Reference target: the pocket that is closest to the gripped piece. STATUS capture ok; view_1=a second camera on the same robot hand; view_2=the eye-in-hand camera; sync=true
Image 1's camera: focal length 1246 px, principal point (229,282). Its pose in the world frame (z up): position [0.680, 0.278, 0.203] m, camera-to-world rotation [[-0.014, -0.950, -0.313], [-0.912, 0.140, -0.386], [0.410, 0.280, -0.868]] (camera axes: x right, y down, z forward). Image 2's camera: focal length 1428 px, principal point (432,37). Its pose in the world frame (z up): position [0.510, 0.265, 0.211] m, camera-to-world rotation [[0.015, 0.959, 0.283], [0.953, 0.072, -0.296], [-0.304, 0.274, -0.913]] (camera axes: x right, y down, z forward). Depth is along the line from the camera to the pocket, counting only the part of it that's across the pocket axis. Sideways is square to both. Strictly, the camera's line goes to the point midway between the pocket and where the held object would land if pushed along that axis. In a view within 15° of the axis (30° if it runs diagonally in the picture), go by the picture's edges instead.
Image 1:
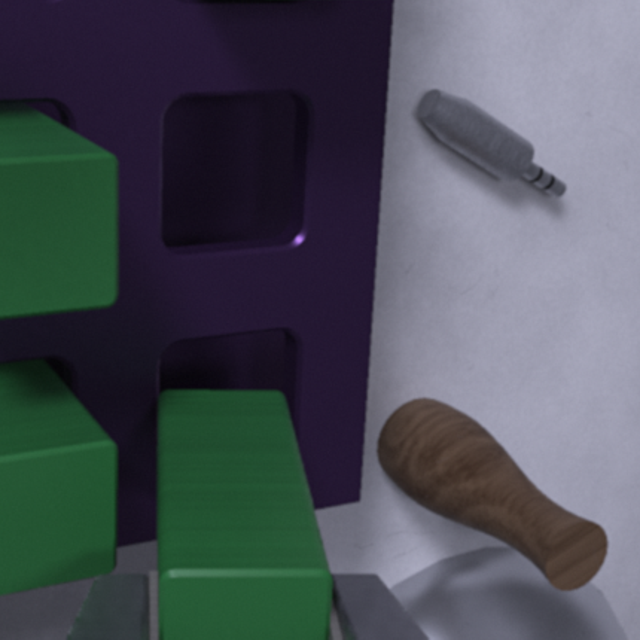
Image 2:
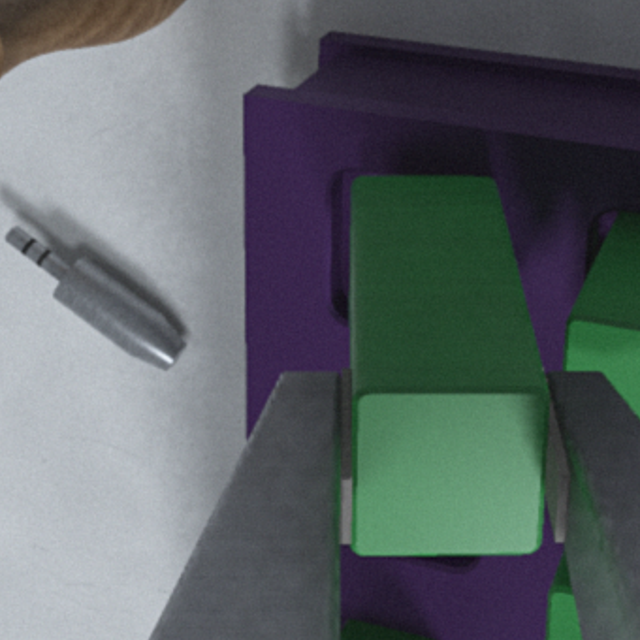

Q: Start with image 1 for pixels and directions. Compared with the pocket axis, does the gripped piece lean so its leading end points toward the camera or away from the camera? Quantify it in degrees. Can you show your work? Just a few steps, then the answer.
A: Leading end at (220,447)
50 mm back along its center line: (241,622)
If it were straight, that would be at (383,606)
The difference has a component of 76.3 px toward the camera
At about 6.21 px/mm, that's 76.3 / 6.21 = 12.3 mm
Its back end leans asin(12.3 / 50) = 14° that way, so its leading end points away from the camera
Answer: Away, 14°
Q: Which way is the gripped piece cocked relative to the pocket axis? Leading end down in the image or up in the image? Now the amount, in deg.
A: Up, 15°
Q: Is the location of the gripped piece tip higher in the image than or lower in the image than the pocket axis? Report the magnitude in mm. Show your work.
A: Leading end at (220,447), pocket at (230,407)
Gap along the axis ≈ 3.5 mm
Pushed straight in, it lands at (211,438)
Its miss has a component of 35.4 px down in the image
Scale that way ≈ 6.23 px/mm
Offset = 35.4 / 6.23 = 5.7 mm
Answer: Lower, 5.7 mm
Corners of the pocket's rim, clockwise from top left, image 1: (161,345), (300,328), (293,464), (159,488)
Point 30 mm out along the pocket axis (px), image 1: (318,486)
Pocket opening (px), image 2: (408,259)
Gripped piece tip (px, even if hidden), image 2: (422,241)
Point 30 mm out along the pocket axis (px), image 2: (330,359)
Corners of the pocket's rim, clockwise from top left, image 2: (329,168), (493,193), (486,349), (328,320)
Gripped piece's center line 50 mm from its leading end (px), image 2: (445,445)
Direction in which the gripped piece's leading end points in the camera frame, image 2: [-0.06, -0.30, 0.95]
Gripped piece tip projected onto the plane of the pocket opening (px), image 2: (430,231)
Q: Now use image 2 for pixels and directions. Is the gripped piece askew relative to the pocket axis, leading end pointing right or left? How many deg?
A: Left, 18°
